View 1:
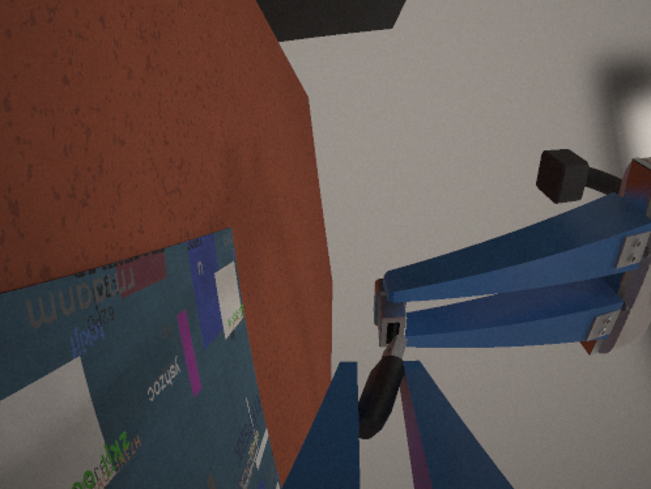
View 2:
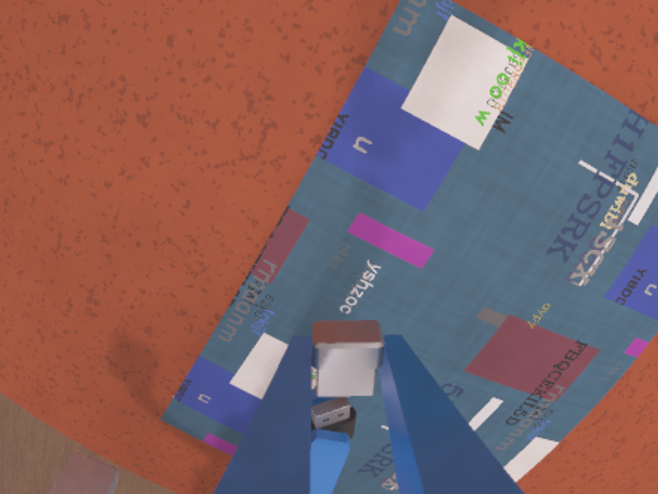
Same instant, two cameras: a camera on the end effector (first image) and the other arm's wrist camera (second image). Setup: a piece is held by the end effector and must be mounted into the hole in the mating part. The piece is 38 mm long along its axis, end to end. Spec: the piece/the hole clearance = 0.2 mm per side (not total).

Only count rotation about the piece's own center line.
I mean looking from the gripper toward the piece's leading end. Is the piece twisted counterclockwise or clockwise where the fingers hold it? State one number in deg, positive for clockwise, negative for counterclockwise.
+21

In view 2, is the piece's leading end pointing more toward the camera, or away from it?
Toward
